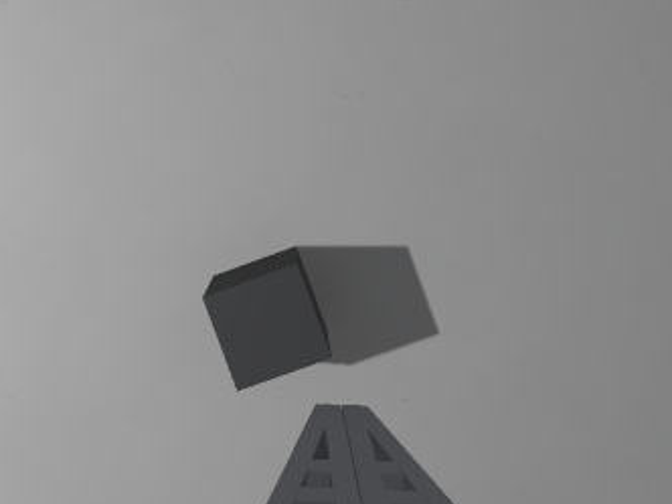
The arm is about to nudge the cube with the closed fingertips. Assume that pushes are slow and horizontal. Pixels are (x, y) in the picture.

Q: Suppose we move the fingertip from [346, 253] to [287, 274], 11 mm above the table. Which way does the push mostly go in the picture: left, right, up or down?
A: left

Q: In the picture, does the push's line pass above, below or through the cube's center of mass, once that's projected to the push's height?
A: Above it

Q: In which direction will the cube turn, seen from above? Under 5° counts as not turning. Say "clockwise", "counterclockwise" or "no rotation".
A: counterclockwise
